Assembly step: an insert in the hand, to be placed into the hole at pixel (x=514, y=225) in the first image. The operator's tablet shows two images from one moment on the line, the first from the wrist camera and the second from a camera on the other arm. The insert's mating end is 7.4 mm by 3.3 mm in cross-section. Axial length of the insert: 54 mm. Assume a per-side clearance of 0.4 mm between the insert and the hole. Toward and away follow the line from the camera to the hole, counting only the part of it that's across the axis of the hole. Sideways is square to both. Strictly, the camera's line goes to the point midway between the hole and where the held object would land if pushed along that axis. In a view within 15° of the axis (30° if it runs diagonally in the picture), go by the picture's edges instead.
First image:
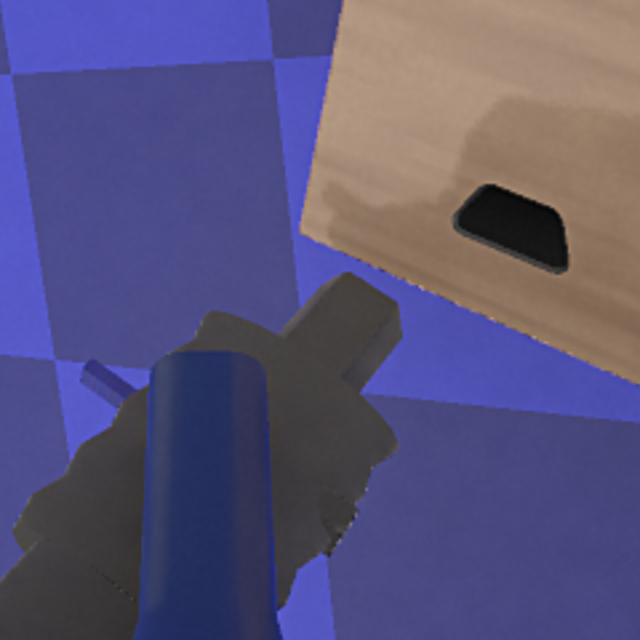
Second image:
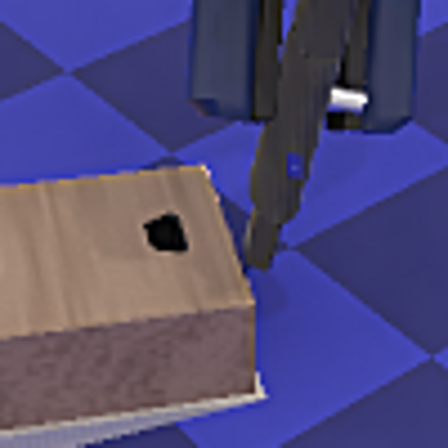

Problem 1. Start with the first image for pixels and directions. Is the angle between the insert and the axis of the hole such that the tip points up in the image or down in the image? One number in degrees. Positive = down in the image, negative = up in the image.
-6
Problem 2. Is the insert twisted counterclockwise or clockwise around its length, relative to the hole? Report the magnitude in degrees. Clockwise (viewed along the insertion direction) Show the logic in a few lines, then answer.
Across its tip, its midline runs from [328, 273] to [408, 325]
Matched to the hole, that would run from [326, 280] to [410, 318]
So it's rolled about 13° clockwise
Answer: 13 degrees clockwise
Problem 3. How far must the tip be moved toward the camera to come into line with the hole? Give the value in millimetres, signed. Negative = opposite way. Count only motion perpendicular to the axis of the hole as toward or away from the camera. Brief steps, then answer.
The first image: tip at [367, 299], hole at [514, 225]
The second image: tip at [256, 254], hole at [165, 234]
Let g be the gap along the axis, d the offset away from the first image's camera, and s the offset downward in the first image
s ≈ -3.3 mm
In the first image it looks 11.6 mm out along the axis: 0.52 g + 0.86 d + 0.03 s = 11.6
In the second image it looks -2.8 mm out along the axis: 0.81 g - 0.17 d + 0.56 s = -2.8
Solving: g = 1.5 mm, d = 12.7 mm
Answer: +12.7
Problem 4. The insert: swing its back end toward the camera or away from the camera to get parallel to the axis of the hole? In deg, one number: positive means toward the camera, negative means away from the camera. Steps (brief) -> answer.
Tip at [367, 299]
30 mm back along its center line: [126, 586]
If it were straight, that would be at [128, 512]
The difference has a component of 60.1 px away from the camera
At about 10.22 px/mm, that's 60.1 / 10.22 = 5.9 mm
Its back end leans asin(5.9 / 30) = 11° that way, so its tip points toward the camera
Answer: +11
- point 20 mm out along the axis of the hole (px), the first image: [384, 352]
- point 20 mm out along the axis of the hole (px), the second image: [163, 100]
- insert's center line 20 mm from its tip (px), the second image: [294, 119]
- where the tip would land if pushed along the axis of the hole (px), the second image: [255, 264]
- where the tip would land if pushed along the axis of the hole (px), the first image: [376, 291]
